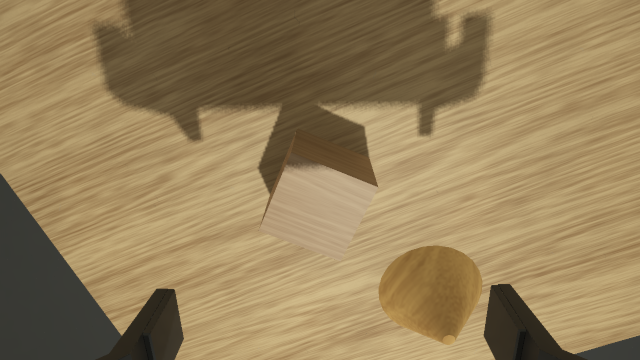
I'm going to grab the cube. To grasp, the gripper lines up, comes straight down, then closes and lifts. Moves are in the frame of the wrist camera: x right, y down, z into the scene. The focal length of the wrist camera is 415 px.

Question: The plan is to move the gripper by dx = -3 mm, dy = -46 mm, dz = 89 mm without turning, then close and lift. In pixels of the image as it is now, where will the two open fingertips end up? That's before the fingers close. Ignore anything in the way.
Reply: [226, 182] and [417, 178]

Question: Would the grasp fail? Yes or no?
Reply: No

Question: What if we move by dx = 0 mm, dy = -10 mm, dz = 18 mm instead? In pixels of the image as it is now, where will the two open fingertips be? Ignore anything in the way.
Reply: [195, 273] and [468, 269]

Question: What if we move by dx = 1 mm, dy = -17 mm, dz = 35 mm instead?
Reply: [210, 250] and [457, 246]

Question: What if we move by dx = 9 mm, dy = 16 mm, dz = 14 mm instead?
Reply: [214, 343] and [494, 340]
